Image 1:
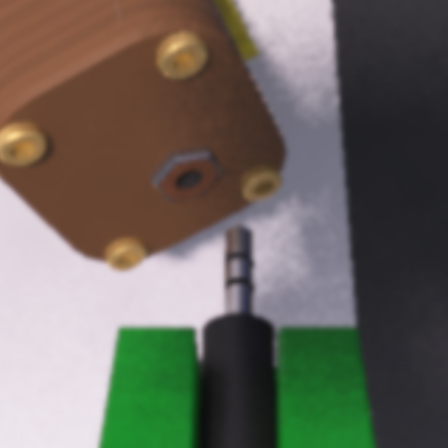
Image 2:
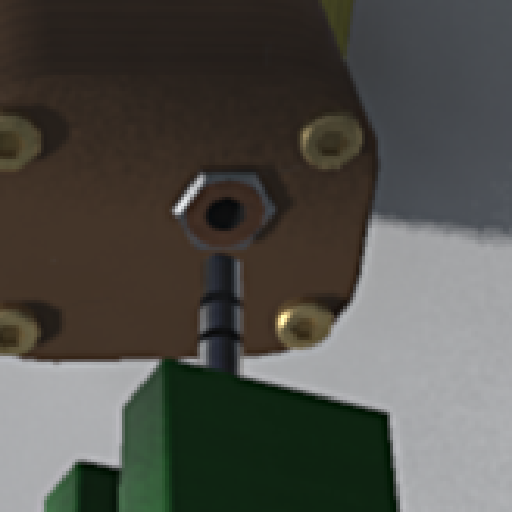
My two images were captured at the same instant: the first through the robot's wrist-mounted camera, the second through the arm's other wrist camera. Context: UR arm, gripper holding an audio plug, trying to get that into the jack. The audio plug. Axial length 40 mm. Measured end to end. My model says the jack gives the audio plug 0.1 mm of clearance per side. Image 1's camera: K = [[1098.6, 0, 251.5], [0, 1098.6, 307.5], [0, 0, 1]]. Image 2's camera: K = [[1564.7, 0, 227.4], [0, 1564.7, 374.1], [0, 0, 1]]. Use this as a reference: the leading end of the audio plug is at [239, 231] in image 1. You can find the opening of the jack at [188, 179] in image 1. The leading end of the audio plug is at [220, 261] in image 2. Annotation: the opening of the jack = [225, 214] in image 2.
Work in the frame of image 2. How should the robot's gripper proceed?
Tilt the audio plug's tail end 11° to the right and 17° nearer to the camera, pivoting on its tip. Move the audio plug 1.4 mm to the right and 4.0 mm further from the camera. Then push it straight in.
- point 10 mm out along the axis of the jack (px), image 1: [214, 238]
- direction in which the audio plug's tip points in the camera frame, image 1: [0.00, -0.85, 0.52]
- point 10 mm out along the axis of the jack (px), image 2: [241, 278]
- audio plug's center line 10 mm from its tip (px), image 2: [220, 362]
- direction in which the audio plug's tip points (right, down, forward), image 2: [0.00, -0.85, 0.52]
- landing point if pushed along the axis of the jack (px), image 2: [201, 182]
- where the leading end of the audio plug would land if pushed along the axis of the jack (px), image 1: [206, 156]
